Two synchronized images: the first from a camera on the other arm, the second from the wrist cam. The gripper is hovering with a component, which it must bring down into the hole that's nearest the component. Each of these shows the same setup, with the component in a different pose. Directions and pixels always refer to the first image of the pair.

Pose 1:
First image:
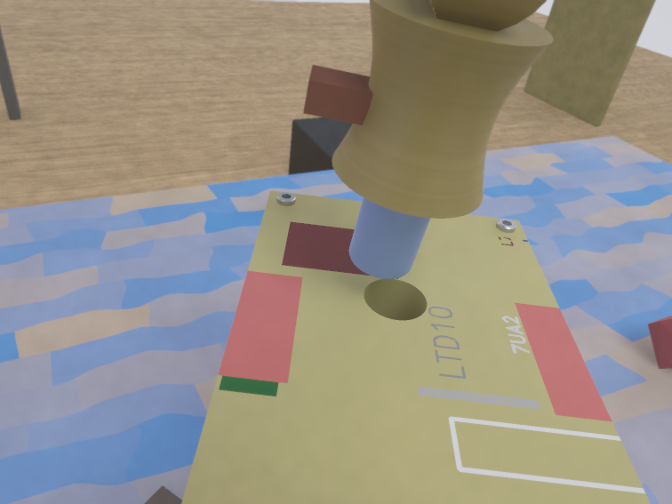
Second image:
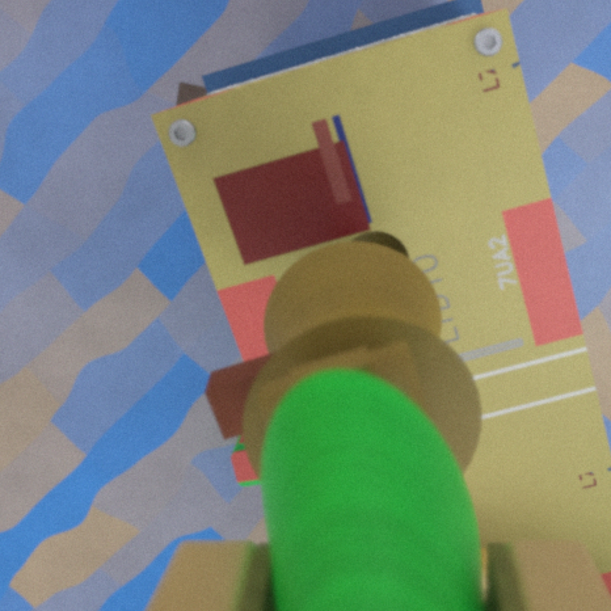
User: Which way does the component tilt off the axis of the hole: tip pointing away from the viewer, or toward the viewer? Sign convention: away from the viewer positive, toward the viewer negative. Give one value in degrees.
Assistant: 0.6

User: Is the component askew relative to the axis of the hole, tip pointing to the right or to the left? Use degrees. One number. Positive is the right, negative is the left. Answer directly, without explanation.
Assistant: -4.9

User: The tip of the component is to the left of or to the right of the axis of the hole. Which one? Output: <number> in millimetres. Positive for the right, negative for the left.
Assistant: -5.6
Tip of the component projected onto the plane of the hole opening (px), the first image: x=372, y=292

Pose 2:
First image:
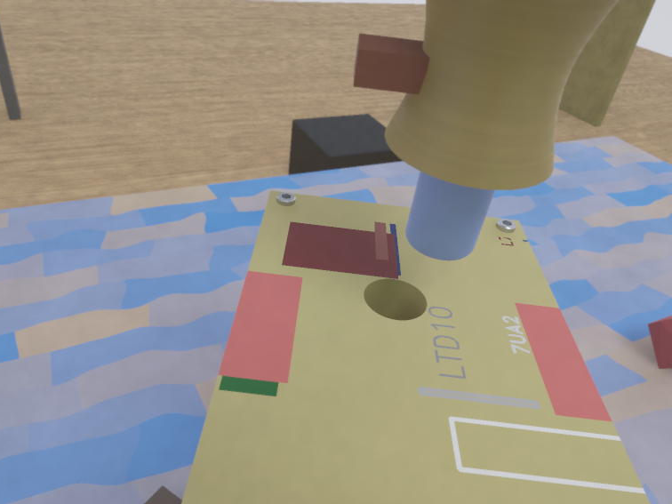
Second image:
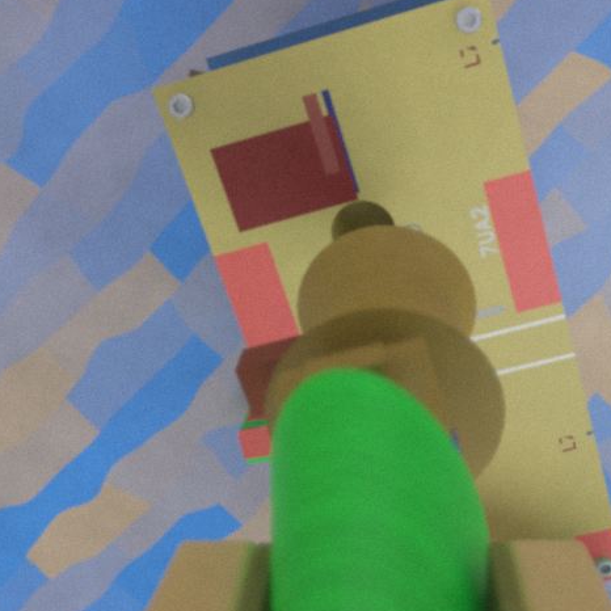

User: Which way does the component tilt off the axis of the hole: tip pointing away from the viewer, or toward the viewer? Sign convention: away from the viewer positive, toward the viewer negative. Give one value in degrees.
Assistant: 3.0

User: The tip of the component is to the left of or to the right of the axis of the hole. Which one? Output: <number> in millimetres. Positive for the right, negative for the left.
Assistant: 6.1
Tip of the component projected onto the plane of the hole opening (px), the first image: x=419, y=306
